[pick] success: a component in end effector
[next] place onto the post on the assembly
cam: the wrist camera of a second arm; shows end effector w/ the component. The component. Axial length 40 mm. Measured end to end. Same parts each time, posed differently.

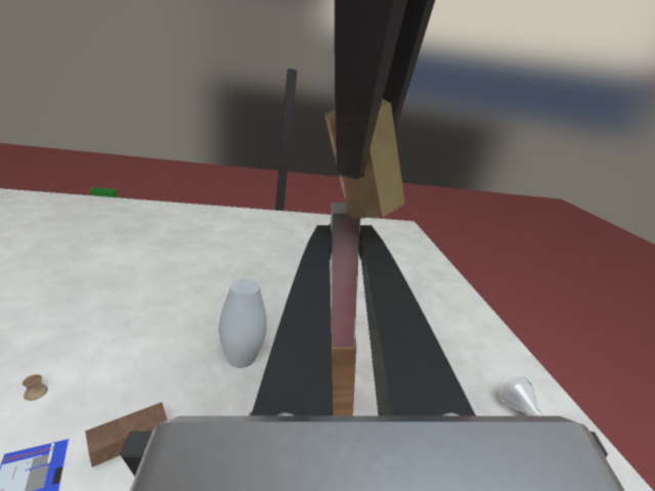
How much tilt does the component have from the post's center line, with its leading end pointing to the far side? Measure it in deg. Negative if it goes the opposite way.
5

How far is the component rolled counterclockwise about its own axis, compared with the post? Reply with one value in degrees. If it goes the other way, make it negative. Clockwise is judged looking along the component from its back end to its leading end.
-23

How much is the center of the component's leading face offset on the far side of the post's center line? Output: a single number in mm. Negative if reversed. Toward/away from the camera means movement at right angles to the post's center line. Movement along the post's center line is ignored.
-3.8

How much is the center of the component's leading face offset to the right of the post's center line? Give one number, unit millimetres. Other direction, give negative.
12.4

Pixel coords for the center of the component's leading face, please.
(374, 205)

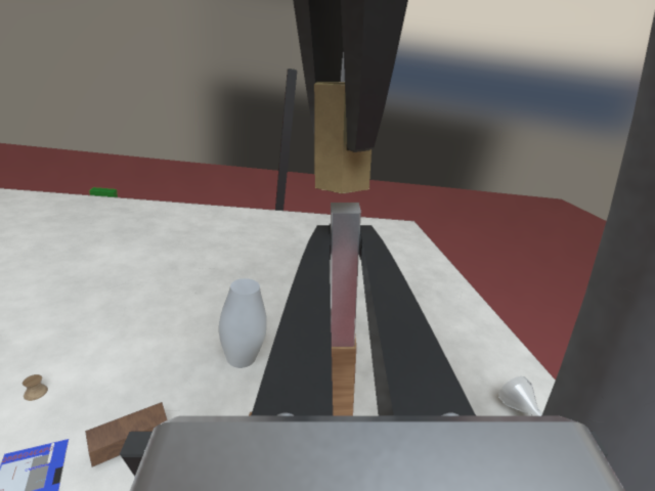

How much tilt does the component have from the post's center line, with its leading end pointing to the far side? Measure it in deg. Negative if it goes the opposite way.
-1

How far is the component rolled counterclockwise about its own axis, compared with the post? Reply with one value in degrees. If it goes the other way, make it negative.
27

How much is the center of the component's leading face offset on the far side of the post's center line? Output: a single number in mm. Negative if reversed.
2.3

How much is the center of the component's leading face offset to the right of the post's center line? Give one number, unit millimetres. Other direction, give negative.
-1.7

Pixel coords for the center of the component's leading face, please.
(342, 184)

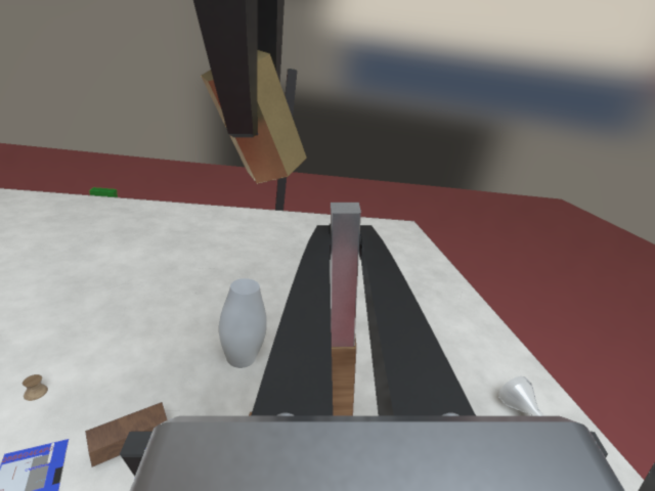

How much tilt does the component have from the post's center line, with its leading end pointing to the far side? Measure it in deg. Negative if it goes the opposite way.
14

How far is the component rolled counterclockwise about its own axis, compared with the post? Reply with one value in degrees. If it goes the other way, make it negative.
-5

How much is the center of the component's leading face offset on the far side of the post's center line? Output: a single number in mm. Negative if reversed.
-0.8

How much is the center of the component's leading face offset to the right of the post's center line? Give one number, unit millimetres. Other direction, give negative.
-28.6

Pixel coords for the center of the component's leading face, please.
(276, 165)

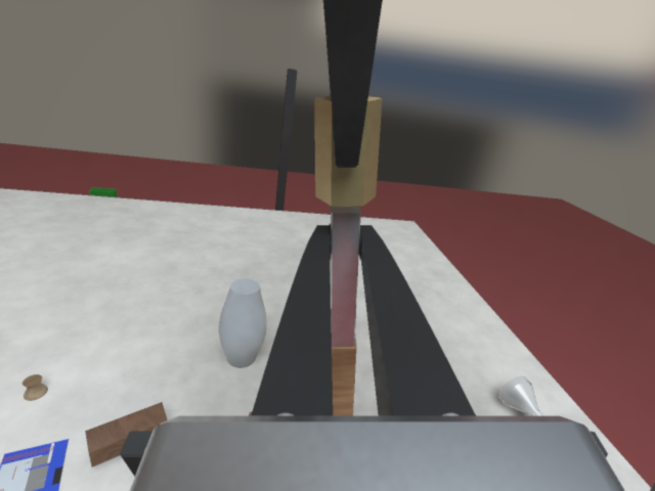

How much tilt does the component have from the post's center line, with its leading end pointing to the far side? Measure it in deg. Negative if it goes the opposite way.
0

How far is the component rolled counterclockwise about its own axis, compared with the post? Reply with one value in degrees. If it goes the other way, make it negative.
0

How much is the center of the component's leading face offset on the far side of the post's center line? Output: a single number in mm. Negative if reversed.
0.0

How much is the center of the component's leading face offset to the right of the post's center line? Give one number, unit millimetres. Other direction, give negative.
0.0

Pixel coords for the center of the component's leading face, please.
(345, 197)

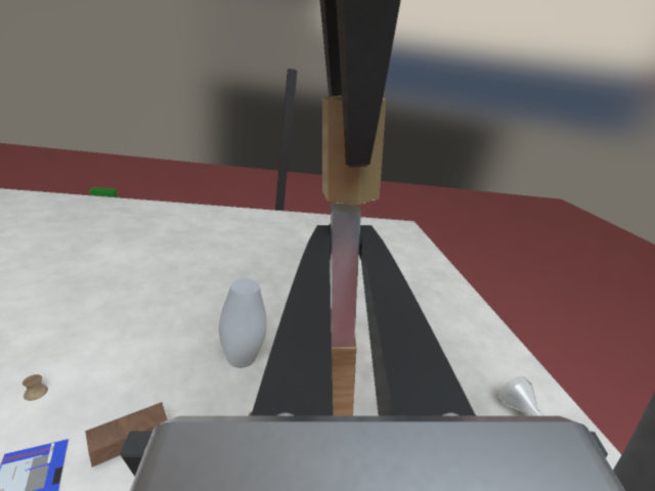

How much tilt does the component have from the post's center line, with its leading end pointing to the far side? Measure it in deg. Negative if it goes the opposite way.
0

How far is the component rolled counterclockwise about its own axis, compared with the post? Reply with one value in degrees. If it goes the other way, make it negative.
-20

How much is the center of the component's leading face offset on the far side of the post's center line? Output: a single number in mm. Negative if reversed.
3.3

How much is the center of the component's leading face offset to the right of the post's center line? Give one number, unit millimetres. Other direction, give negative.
1.9

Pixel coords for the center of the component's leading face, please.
(350, 195)

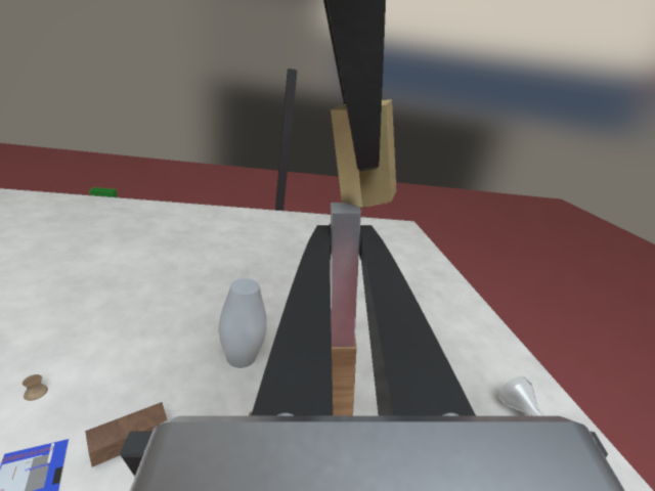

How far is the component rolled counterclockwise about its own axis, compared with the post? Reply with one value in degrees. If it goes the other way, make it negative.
10

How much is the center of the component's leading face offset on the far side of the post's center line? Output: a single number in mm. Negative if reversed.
9.6

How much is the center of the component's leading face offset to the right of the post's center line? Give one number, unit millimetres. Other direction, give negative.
10.4

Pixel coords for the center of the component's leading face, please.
(369, 196)

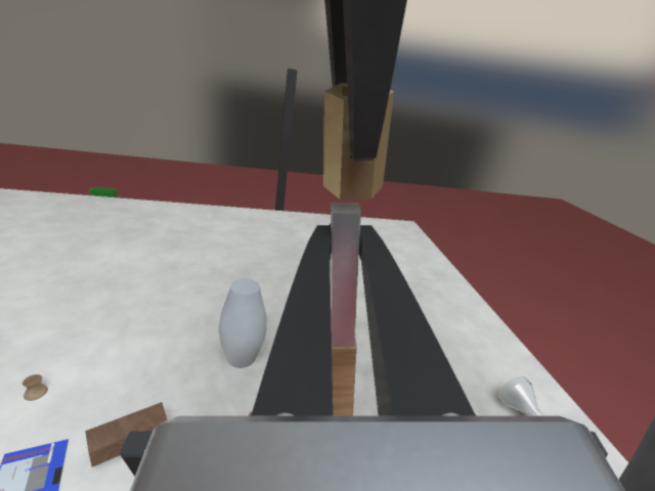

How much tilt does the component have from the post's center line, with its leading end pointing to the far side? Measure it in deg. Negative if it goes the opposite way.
10

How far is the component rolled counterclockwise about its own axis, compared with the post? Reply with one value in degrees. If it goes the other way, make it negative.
1

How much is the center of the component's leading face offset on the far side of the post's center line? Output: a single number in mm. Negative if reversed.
4.2

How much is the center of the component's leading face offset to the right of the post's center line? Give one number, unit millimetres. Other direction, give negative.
3.1

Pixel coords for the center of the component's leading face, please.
(353, 186)

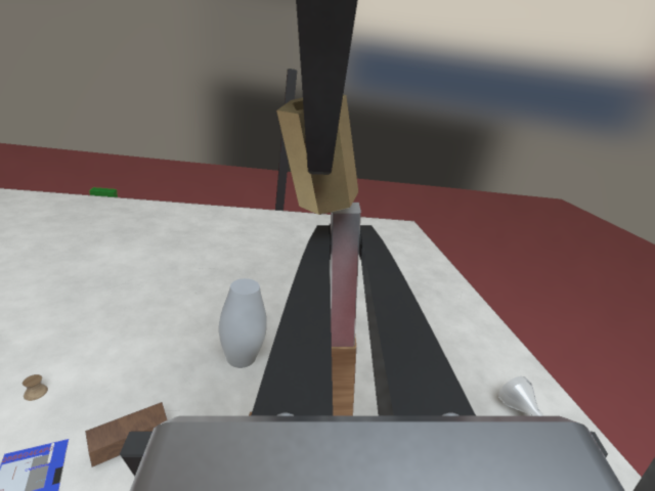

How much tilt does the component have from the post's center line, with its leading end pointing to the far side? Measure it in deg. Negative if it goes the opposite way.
8

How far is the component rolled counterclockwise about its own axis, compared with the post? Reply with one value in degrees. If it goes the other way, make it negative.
10

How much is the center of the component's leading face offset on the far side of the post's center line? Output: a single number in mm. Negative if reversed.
-3.5

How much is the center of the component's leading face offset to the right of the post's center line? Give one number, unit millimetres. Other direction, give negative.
-7.0

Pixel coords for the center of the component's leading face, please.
(329, 199)
